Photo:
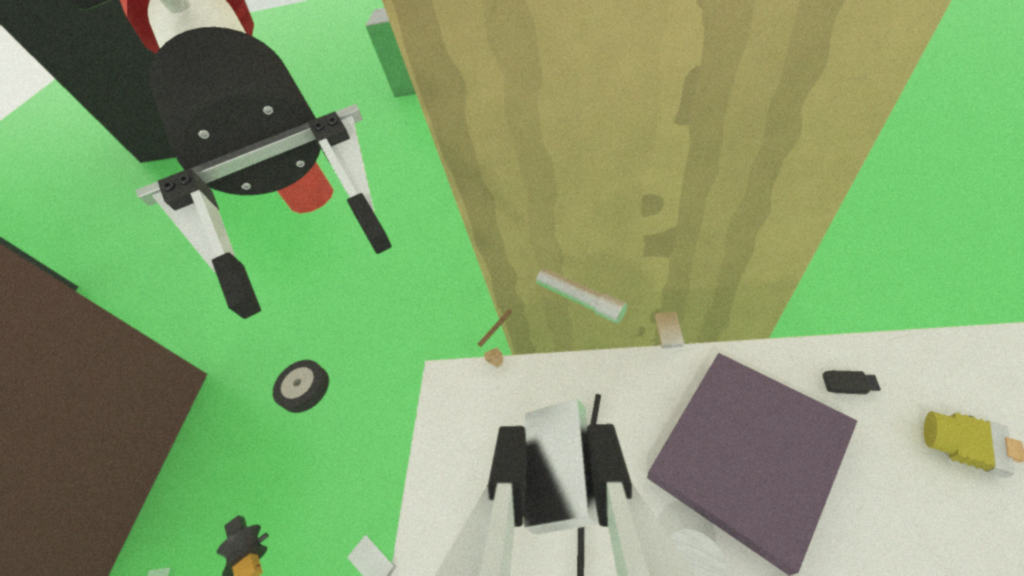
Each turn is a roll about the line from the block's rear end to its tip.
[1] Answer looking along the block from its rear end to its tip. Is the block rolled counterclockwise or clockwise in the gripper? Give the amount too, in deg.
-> 26 deg counterclockwise

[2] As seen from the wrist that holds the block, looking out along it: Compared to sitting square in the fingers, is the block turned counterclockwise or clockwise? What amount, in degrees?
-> 26 deg counterclockwise

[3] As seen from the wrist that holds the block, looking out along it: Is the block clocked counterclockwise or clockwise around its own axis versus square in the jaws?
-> Counterclockwise

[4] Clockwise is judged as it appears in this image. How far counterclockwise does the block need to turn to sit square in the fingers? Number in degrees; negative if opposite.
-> -26
